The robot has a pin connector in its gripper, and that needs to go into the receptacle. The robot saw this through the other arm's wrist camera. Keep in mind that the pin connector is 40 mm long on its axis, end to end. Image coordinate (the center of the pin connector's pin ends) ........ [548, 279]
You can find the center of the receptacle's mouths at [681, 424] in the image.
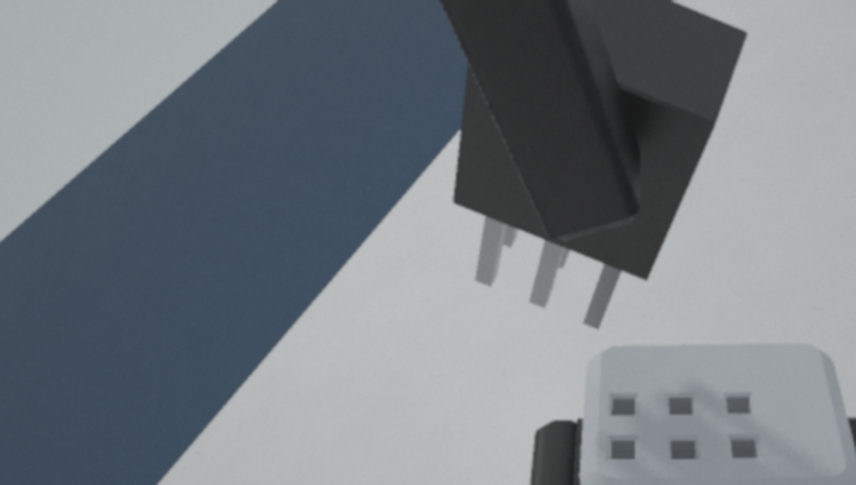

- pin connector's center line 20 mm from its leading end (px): [578, 174]
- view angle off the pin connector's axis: 41°
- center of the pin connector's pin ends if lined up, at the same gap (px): [684, 363]
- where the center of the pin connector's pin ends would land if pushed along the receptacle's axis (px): [555, 339]

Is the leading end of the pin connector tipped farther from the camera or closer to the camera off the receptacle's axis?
farther

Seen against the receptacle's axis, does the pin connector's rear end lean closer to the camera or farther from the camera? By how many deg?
13° closer

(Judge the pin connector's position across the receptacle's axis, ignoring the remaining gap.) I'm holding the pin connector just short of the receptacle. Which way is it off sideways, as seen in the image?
Left.

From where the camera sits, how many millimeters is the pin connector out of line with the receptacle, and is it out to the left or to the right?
18 mm, to the left

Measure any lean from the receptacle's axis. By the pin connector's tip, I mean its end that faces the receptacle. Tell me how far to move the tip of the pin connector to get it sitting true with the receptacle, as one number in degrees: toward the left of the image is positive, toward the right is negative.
-16°

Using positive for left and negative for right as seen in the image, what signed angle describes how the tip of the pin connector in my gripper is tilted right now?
16°

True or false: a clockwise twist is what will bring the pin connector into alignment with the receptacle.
False

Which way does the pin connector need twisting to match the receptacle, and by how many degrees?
Counterclockwise, 14°

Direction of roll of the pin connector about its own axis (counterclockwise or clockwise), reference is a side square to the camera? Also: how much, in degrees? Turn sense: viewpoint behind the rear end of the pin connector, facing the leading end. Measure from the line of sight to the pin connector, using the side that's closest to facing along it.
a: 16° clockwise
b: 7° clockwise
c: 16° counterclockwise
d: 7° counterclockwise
b

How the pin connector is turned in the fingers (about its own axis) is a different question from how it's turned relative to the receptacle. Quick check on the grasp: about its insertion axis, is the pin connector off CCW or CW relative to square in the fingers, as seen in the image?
CW

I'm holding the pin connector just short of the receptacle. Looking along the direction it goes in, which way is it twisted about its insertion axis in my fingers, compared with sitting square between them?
Clockwise

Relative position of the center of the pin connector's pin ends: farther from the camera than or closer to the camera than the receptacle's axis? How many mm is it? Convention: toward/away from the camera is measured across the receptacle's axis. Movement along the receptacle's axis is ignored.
19 mm farther

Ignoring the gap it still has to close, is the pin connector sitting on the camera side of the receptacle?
No
